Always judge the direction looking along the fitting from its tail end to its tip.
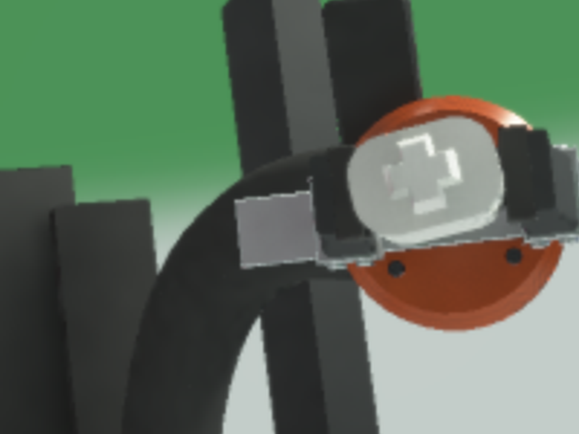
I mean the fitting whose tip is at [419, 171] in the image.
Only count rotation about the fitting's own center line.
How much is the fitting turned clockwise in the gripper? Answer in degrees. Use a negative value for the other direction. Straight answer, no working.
7
